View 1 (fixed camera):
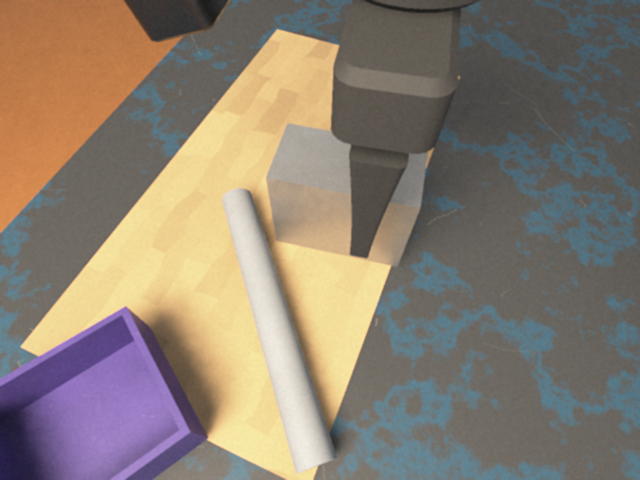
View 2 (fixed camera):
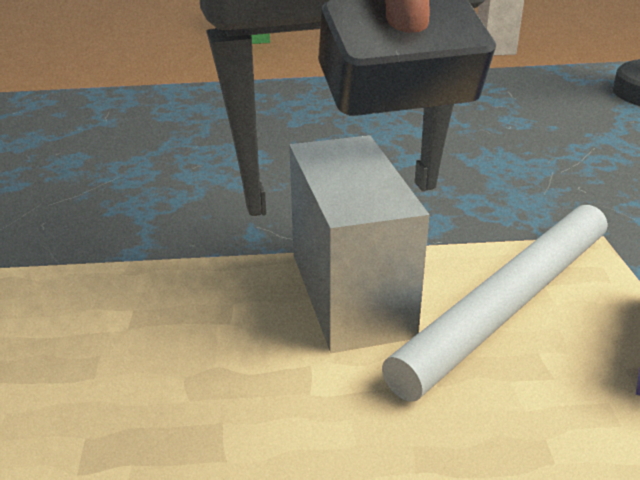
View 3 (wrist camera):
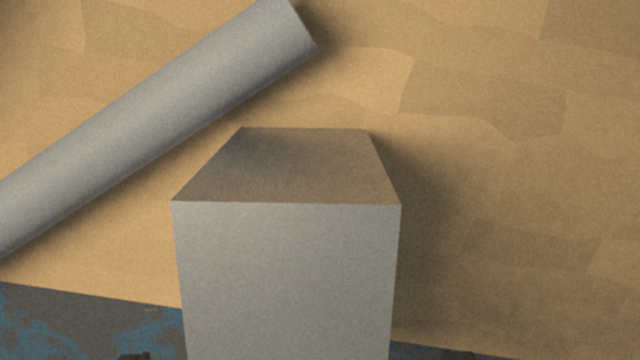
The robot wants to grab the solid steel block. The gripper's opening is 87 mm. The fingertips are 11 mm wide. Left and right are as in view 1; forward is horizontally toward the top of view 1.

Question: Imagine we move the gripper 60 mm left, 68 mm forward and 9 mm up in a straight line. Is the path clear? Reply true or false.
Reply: false
